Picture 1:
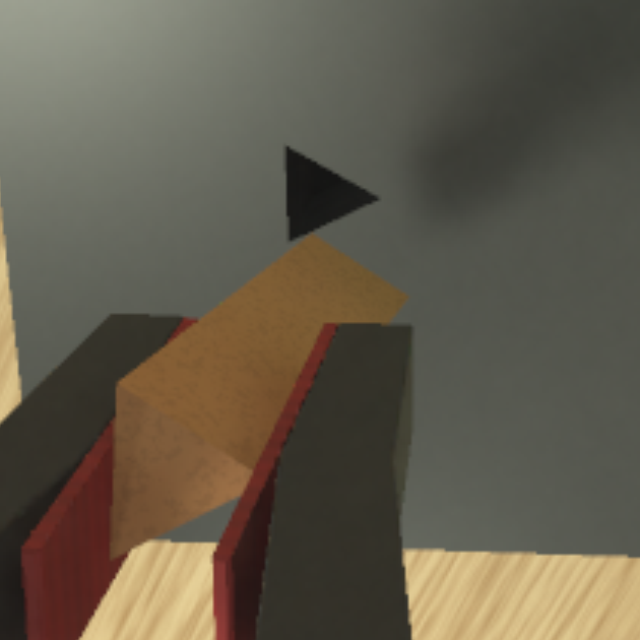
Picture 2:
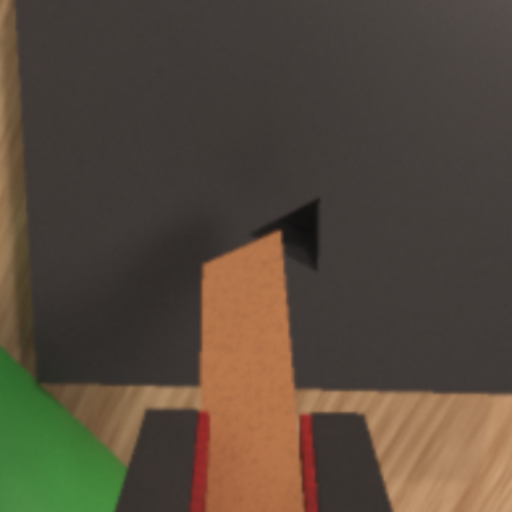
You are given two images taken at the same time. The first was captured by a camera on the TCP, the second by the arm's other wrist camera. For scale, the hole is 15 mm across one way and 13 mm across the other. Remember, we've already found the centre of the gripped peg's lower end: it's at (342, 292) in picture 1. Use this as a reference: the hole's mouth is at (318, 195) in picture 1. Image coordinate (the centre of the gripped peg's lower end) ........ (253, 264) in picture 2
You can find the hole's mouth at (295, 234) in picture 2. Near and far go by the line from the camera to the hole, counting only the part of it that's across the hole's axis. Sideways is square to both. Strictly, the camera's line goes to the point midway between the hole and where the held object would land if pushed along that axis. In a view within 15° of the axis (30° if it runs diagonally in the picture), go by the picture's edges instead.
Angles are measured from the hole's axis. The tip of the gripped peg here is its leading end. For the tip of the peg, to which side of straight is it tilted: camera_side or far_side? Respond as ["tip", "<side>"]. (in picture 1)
["tip", "far_side"]
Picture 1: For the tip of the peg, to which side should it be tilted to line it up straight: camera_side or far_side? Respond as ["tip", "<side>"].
["tip", "camera_side"]
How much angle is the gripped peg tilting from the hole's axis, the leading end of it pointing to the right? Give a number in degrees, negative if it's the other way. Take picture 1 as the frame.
8
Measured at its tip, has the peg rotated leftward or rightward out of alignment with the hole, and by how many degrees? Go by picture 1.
Rightward, 8°
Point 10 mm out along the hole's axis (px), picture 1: (299, 231)
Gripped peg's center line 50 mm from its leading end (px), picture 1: (192, 446)
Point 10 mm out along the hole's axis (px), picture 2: (297, 258)
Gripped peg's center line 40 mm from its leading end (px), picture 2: (263, 477)
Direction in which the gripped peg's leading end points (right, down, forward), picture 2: [0.01, -0.51, 0.86]
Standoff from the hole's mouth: 19.2 mm
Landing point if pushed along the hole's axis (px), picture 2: (254, 217)
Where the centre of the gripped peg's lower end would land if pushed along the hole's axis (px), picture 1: (373, 219)
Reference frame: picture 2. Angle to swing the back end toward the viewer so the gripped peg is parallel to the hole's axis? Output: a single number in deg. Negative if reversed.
16
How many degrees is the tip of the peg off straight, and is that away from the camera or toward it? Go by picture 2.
16°, toward the camera
